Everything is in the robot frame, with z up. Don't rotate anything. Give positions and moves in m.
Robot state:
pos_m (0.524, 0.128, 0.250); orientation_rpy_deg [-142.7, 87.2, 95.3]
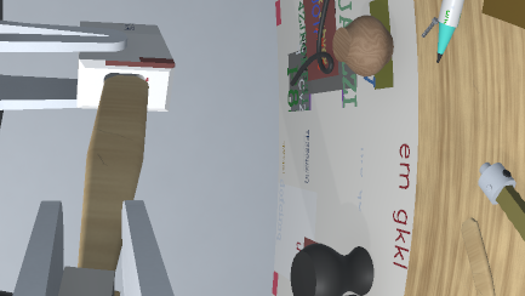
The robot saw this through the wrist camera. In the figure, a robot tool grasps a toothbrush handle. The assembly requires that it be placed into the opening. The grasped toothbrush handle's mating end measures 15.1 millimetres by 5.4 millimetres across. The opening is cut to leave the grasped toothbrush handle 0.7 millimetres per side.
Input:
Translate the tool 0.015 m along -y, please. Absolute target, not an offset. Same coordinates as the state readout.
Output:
(0.524, 0.113, 0.250)
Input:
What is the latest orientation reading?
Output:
[-142.7, 87.2, 95.3]
